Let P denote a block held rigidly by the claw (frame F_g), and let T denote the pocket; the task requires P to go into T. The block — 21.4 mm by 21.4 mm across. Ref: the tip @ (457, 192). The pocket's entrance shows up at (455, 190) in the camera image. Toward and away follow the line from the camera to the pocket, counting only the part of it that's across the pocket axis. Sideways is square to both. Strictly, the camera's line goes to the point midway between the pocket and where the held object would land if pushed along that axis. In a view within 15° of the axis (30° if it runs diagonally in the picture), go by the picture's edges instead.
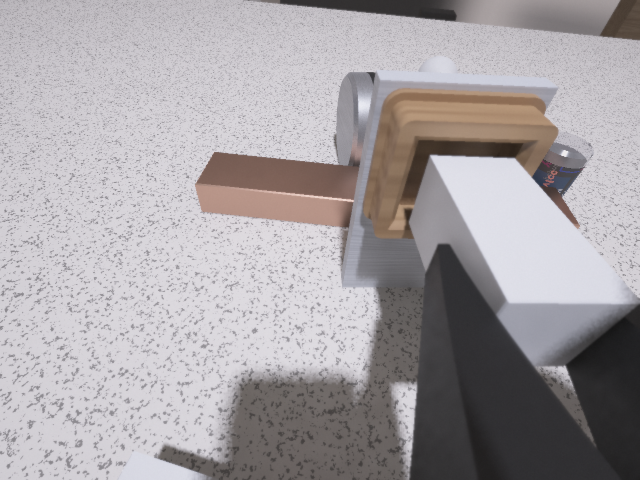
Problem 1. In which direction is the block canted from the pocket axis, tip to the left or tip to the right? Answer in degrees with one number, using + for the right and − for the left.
-1

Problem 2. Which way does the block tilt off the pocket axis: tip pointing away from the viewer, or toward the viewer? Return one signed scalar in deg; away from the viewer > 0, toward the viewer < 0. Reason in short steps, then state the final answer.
If it were straight, the block would be seen about 45° from end-on
It's seen about 42° from end-on
Its back end leans 45 - 42 = 3° toward the viewer, so its tip points away from the viewer
Answer: 3

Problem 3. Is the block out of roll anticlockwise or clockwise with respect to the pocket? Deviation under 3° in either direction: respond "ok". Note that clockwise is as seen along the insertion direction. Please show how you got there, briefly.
Across its tip, its midline runs from (418, 191) to (495, 193)
Matched to the pocket, that would run from (418, 191) to (495, 193)
So it's rolled about 0°
Answer: ok
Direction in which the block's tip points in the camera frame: [-0.03, -0.69, 0.72]
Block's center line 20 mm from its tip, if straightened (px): (485, 247)
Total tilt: 3°
